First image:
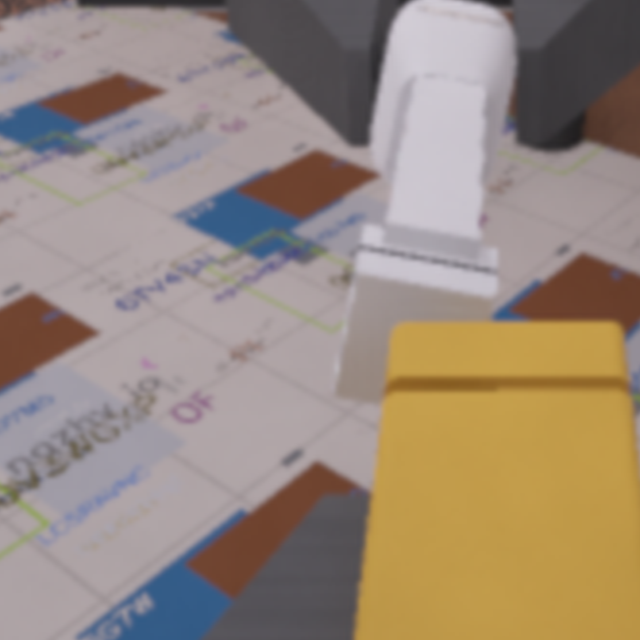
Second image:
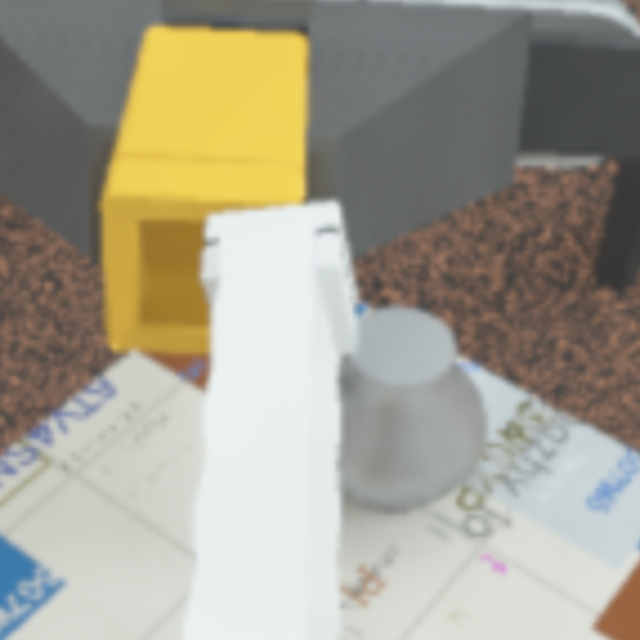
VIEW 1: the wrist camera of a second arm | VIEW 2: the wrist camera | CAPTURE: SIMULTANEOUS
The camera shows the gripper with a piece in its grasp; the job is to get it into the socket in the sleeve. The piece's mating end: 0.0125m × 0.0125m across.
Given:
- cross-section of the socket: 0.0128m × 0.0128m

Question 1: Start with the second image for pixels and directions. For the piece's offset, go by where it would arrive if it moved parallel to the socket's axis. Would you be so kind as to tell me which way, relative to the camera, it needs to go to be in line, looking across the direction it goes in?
Away from the camera
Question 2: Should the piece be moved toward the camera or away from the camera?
away from the camera
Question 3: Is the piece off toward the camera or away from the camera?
toward the camera
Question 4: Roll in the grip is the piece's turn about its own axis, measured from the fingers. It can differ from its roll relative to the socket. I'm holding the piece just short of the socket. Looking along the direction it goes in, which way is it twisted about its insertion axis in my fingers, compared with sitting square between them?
Counterclockwise
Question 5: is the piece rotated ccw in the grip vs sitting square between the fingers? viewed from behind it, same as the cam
yes
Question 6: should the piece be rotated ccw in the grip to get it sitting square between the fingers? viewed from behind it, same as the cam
no
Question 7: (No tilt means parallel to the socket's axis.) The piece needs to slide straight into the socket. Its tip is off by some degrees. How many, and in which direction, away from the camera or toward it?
11.7 degrees, toward the camera.
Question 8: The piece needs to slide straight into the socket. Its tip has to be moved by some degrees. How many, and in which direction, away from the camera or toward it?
11.7 degrees, away from the camera.
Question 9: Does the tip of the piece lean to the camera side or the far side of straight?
It leans to the camera side, by 11.7°.
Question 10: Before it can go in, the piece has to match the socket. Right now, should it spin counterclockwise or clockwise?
clockwise
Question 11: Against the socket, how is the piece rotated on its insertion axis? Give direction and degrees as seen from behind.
Anticlockwise 11.7°
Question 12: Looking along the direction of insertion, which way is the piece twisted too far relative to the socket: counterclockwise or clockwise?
counterclockwise
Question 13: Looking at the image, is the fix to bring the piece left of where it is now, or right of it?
The fix is to bring it left.
